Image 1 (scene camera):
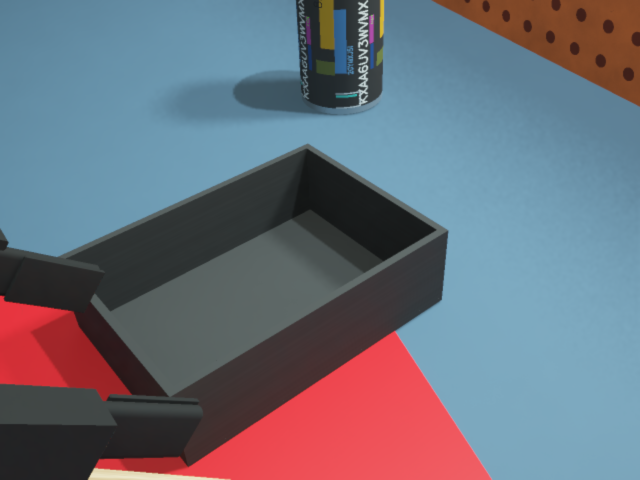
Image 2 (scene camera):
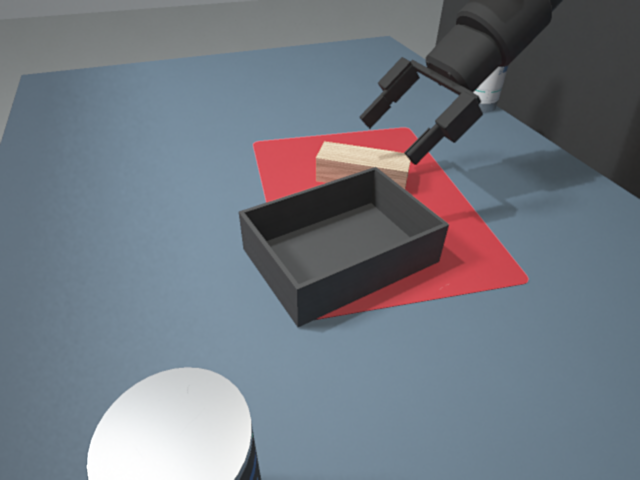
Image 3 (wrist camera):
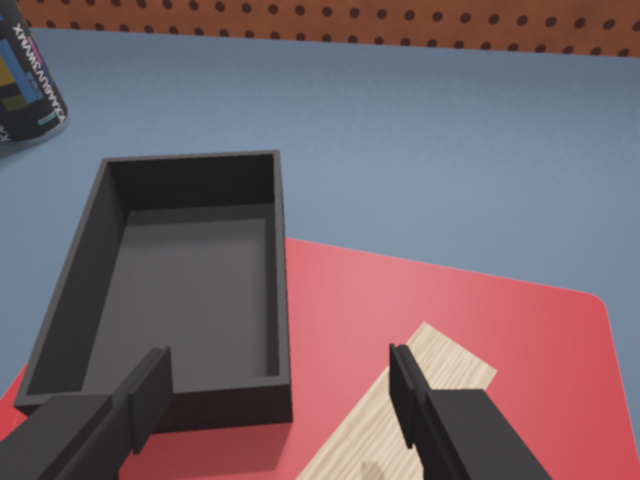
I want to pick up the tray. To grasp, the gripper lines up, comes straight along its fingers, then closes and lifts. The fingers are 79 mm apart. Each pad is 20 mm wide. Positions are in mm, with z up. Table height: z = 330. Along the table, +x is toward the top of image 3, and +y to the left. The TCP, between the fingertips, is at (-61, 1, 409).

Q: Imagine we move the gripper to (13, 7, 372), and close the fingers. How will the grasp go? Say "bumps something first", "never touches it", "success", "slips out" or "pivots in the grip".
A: success

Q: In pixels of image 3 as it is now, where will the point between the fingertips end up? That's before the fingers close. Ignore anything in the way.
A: (281, 270)

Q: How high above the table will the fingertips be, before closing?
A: 42 mm

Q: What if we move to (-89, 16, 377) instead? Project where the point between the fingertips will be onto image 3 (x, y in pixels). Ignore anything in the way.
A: (242, 477)

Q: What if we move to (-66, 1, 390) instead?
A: (283, 403)

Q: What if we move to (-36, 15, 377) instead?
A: (258, 349)

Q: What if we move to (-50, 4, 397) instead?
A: (277, 356)
